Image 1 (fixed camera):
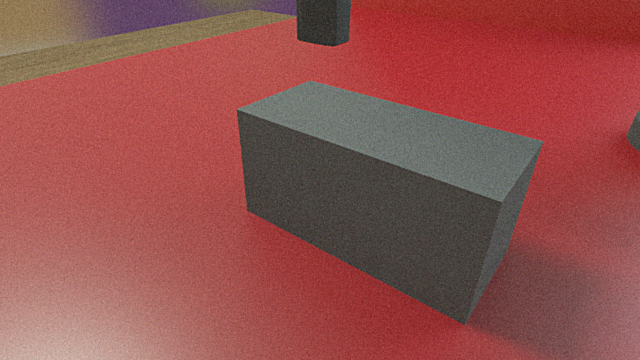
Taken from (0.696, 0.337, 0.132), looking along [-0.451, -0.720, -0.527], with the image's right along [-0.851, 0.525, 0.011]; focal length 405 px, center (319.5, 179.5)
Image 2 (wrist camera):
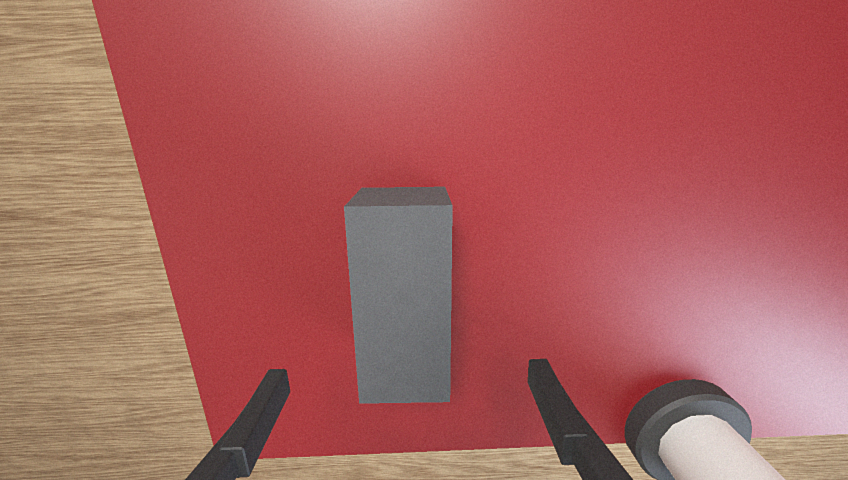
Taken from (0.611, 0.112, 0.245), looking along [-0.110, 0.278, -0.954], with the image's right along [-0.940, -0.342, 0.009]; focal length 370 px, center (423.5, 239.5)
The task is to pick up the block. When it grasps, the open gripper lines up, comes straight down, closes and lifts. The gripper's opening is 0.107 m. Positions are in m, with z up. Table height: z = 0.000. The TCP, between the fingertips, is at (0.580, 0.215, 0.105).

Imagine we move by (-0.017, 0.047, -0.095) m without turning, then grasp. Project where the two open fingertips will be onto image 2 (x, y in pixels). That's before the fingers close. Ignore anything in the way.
(340, 352) and (485, 347)

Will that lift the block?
Yes.

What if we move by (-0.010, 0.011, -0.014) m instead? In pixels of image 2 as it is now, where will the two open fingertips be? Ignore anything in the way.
(312, 385) and (528, 377)

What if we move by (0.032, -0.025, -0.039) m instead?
(266, 276) and (471, 267)

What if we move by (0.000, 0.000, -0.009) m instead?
(295, 368) and (522, 359)

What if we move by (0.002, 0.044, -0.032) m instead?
(286, 403) and (476, 396)

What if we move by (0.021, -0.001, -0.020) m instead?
(262, 340) and (478, 332)

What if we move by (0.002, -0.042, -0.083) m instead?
(346, 239) and (516, 233)

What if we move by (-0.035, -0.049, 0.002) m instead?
(398, 315) and (655, 305)

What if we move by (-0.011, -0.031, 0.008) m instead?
(327, 340) and (589, 330)
